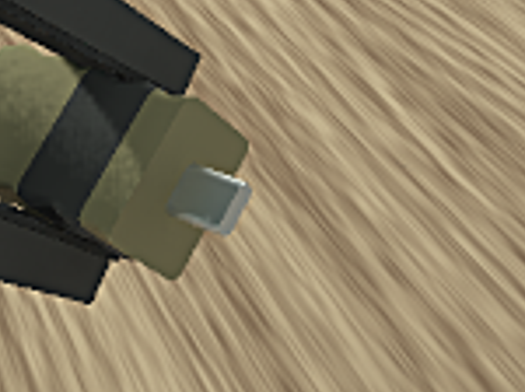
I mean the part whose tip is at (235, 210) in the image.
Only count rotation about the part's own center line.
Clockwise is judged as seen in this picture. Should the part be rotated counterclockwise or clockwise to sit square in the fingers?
counterclockwise

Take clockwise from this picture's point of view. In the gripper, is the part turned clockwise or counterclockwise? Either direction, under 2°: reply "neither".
clockwise

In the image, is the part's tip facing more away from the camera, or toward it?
toward
